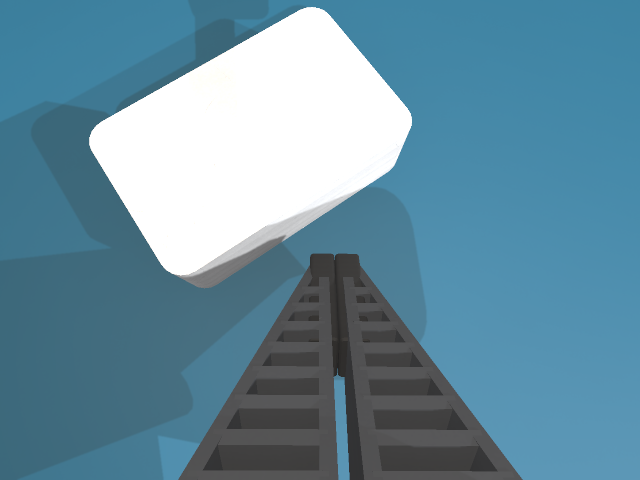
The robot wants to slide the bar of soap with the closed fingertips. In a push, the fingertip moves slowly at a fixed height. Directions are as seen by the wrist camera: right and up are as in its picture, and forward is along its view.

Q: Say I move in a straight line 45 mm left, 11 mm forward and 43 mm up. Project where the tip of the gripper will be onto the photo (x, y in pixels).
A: (201, 141)

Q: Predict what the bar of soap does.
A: It slides, and turns clockwise by about 40° (seen from above).
